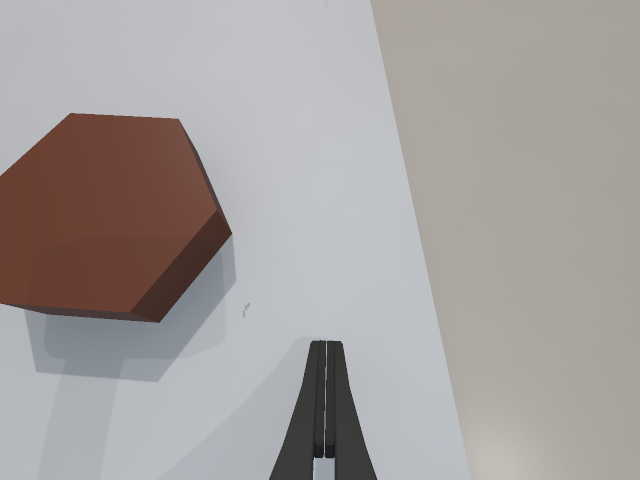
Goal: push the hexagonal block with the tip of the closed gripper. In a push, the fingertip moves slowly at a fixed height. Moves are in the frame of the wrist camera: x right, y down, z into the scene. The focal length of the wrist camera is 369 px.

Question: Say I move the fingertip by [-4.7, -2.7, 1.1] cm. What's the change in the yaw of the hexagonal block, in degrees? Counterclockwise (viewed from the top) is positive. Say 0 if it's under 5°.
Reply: 0

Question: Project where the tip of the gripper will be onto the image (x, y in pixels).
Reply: [169, 247]

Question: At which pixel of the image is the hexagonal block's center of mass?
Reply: [113, 215]

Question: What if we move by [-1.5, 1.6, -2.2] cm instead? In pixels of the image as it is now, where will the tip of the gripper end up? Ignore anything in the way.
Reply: [258, 453]

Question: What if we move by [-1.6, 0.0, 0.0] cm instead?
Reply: [268, 346]
